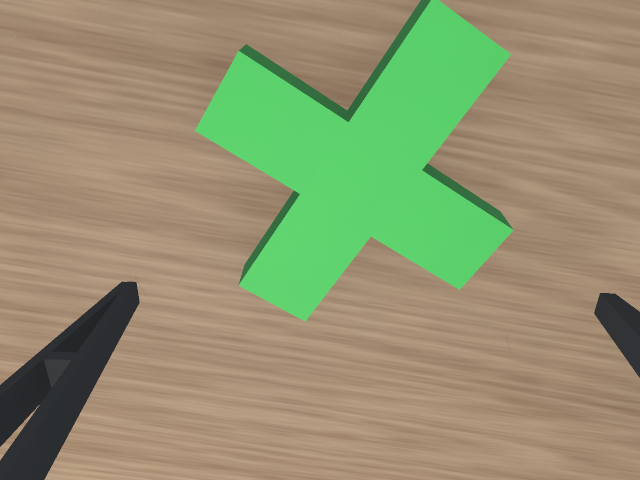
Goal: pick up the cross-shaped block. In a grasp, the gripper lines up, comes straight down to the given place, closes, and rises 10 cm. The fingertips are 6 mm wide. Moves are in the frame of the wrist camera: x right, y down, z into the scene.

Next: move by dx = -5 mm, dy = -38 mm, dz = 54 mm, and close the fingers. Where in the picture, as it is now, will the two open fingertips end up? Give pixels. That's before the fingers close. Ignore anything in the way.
(177, 163) and (500, 170)

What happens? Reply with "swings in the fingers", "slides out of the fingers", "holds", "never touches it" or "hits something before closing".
holds

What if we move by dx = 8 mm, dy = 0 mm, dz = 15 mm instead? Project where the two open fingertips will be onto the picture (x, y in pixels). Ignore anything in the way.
(186, 286) and (597, 296)

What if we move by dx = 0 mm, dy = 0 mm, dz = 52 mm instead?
(190, 277) and (516, 284)

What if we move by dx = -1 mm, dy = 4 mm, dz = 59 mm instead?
(193, 288) and (508, 296)
